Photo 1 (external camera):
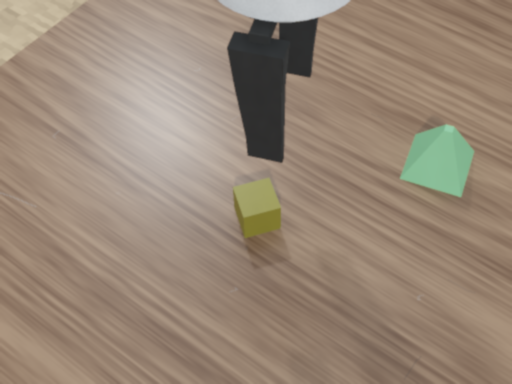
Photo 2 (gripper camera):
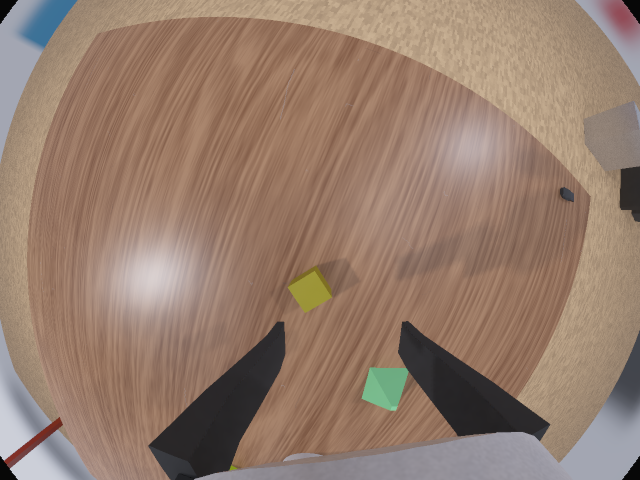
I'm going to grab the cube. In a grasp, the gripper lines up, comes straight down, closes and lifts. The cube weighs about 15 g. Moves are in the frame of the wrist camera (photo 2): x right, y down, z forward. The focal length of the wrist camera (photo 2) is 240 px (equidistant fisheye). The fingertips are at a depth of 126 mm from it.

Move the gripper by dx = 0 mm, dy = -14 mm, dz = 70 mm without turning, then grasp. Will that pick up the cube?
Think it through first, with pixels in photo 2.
Open fingertips: [296, 289] and [374, 290]
Their height above the table: 16 mm
Way in: a finger hits the cube at [294, 282].
Answer: No.
